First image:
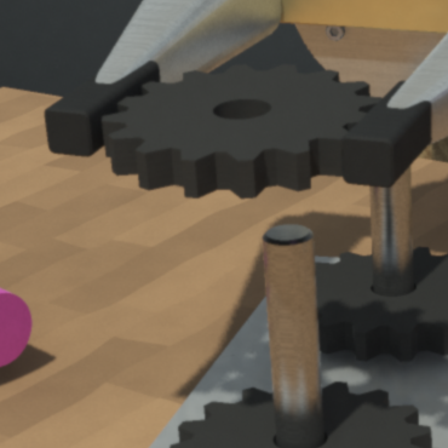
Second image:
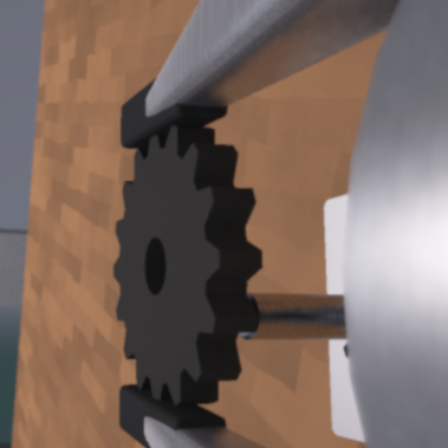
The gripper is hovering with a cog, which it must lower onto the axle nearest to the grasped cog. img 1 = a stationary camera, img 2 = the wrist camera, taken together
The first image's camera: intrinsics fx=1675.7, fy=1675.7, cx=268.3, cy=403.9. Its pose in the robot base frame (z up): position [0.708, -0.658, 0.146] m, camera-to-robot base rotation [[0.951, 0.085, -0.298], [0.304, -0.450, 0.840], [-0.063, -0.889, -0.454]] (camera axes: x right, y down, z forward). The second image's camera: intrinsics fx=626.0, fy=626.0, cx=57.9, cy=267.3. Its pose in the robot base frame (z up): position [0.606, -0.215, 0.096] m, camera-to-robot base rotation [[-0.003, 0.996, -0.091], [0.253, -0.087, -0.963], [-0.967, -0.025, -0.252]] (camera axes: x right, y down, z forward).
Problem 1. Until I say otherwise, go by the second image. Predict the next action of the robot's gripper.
Tilt the cog's back end 2 deg to the near side, pivoting on its leading end. Move the cog 10.9 mm toward the bottom of the picture and 6.0 mm to the far side. Then guide it straight on.
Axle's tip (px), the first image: (287, 232)
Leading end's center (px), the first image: (244, 145)
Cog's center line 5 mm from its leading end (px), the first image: (243, 122)
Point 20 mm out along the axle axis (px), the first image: (281, 141)
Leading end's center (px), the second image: (190, 266)
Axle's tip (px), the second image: (243, 316)
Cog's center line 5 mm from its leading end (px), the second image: (168, 266)
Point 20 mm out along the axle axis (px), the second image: (162, 315)
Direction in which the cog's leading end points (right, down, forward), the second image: [0.98, 0.00, 0.21]
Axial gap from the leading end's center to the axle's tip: 16.5 mm
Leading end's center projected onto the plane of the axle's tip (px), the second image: (257, 268)
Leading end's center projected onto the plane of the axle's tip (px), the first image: (250, 218)
